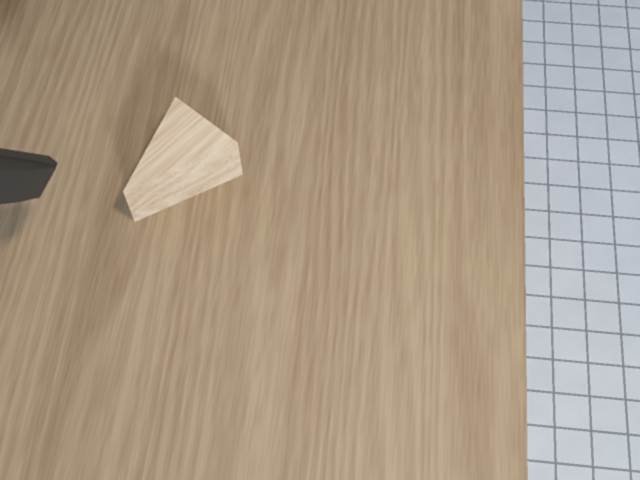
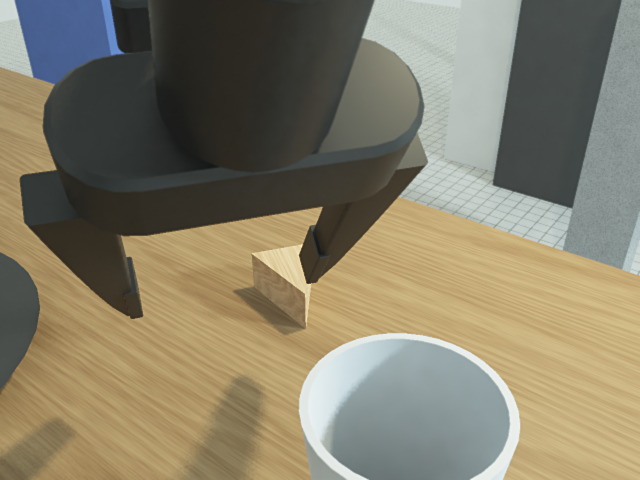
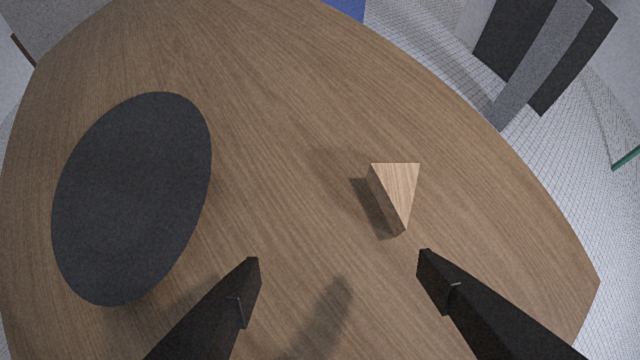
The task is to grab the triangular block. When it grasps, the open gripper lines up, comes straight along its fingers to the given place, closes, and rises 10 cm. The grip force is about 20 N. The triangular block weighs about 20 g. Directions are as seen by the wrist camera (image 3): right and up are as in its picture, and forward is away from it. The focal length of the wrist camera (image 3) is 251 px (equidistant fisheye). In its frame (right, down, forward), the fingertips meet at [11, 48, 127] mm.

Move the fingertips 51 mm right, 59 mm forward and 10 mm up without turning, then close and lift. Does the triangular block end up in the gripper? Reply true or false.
true

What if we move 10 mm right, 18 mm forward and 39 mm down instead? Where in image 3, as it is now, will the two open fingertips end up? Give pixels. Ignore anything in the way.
[286, 316] and [415, 306]

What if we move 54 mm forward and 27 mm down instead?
[278, 279] and [389, 273]
